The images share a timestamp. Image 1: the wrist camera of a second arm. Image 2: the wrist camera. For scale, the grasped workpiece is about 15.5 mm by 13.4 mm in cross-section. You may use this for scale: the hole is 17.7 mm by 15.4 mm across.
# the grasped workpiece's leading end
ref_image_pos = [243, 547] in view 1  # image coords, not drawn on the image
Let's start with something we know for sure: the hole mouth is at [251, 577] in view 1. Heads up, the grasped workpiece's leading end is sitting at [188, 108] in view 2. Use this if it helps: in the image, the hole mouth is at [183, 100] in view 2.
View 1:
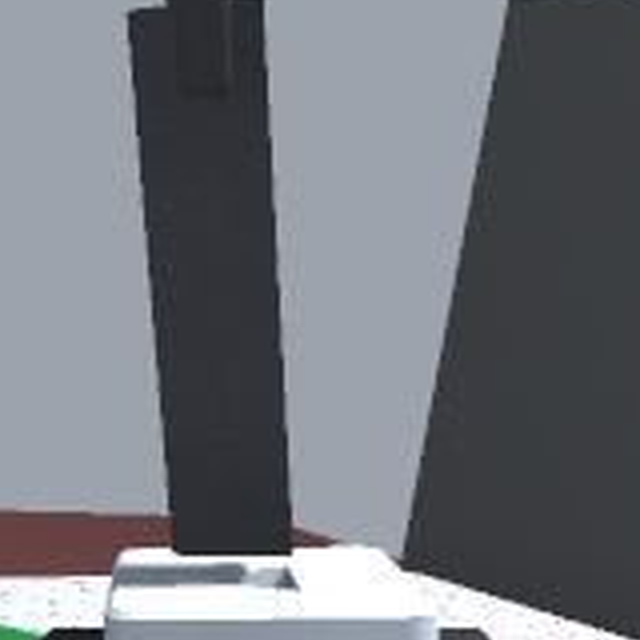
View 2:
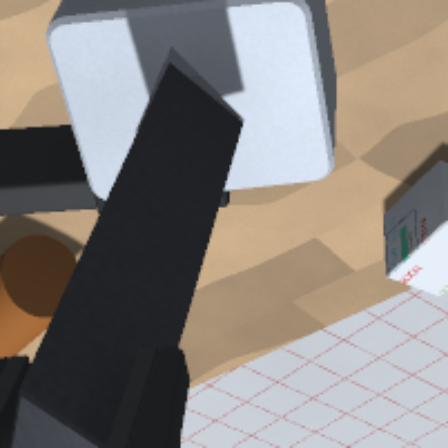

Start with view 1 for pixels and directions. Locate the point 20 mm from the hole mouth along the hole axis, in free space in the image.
[251, 413]
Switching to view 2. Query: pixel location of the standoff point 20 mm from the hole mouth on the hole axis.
[161, 186]
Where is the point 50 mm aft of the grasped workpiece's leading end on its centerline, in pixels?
[87, 368]
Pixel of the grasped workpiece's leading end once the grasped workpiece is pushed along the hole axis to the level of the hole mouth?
[192, 95]
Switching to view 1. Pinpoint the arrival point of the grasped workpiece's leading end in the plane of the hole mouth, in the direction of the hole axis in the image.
[243, 574]
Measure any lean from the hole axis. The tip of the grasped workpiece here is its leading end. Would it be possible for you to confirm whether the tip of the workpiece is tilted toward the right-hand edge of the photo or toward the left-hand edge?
It is tilted toward the right-hand edge.
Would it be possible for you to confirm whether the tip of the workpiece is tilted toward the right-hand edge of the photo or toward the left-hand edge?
It is tilted toward the right-hand edge.
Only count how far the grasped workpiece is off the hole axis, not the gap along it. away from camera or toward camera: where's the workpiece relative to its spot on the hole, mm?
away from camera, 1 mm
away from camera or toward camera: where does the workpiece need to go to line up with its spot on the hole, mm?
toward camera, 1 mm
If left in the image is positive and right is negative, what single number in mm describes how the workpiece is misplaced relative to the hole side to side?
+1 mm
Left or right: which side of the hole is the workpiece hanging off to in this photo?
left
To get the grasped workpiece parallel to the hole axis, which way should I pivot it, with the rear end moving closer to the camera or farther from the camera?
Farther
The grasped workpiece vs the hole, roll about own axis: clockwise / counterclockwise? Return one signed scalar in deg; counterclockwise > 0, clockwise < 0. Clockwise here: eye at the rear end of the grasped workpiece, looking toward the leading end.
9.0
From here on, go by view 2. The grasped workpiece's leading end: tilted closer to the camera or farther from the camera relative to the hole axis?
Farther
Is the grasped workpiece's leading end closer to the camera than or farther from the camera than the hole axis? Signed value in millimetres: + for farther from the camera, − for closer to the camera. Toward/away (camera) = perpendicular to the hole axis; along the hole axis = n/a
-1
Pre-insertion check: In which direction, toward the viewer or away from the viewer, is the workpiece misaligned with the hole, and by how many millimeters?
Toward the viewer, 1 mm
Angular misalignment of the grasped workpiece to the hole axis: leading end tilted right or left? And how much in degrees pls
Right, 4.3 degrees
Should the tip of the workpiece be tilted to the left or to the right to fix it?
The tip should be tilted to the left.
